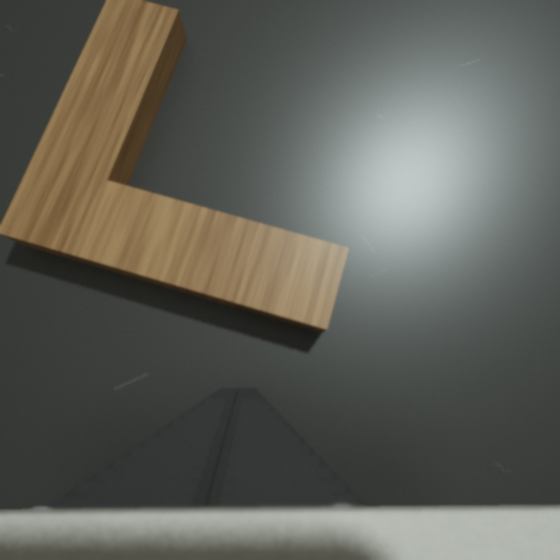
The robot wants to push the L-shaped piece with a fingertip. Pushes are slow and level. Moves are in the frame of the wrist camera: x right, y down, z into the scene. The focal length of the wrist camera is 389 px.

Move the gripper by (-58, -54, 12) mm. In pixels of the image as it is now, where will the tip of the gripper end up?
(33, 198)

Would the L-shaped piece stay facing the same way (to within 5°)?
No

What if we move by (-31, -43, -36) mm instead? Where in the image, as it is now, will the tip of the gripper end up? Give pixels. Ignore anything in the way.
(11, 208)
